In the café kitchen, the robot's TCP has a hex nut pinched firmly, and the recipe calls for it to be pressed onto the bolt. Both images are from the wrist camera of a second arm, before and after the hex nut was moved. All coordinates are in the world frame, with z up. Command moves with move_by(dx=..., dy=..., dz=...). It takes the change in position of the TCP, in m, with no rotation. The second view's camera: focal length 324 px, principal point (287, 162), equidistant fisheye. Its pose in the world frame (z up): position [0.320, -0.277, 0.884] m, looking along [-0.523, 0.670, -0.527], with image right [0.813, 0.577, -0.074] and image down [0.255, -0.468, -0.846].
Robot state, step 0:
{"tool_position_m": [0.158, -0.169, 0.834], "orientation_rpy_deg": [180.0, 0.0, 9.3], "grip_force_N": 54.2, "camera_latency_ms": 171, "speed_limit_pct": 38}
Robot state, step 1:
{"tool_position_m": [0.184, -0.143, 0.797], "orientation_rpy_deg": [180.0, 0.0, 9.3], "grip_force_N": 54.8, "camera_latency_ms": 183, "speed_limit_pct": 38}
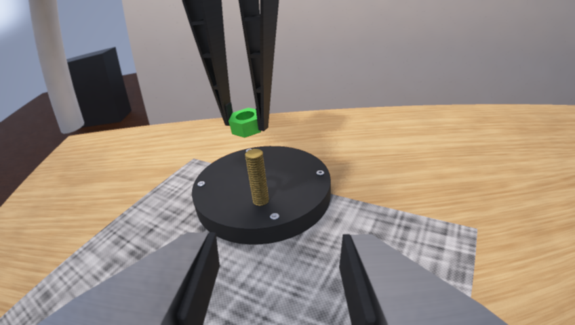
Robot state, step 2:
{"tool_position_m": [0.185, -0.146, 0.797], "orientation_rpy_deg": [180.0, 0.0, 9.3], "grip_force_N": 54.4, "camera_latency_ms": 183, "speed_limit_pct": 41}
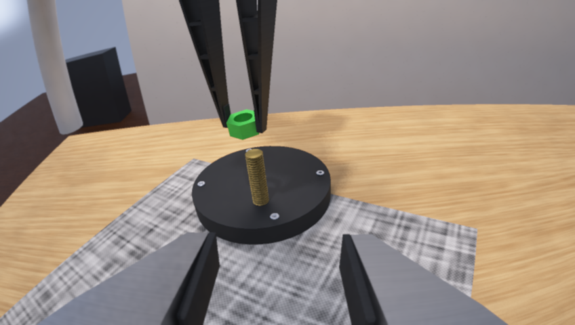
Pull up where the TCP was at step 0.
[0.158, -0.169, 0.834]
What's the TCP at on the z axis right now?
0.797
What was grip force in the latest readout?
54.4 N
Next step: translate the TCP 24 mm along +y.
move_by(dx=0.000, dy=0.024, dz=0.000)
